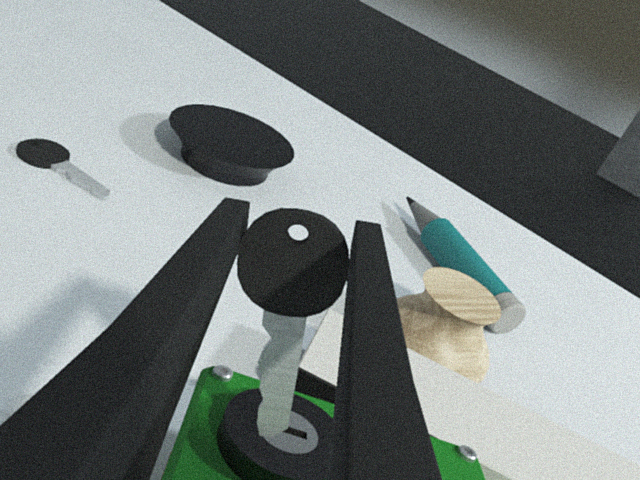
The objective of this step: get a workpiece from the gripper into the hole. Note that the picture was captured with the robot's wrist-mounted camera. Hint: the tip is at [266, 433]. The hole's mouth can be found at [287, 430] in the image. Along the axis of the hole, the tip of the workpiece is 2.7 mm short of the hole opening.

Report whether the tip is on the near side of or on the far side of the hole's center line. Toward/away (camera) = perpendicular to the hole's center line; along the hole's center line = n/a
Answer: Near side
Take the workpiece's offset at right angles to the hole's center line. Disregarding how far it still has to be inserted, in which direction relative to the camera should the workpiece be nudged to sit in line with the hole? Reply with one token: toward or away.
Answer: away
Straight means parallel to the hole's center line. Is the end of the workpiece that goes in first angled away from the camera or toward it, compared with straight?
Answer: away
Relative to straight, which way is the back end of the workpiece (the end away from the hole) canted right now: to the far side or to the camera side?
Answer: Camera side
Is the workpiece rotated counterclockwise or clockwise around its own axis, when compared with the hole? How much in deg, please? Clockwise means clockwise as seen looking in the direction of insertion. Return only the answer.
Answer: 2° clockwise
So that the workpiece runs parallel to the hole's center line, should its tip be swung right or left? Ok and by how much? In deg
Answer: 11° left
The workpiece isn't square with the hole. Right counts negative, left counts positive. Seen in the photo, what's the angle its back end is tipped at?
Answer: 11°
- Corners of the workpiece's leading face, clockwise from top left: [260, 429], [272, 431], [271, 437], [259, 435]
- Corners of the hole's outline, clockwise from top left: [268, 420], [307, 432], [306, 439], [267, 427]
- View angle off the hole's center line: 54°
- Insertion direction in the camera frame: [-0.36, 0.88, 0.31]
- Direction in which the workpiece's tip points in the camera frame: [-0.16, 0.93, 0.33]
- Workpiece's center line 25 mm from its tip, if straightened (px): [306, 336]
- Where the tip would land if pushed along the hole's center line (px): [262, 443]
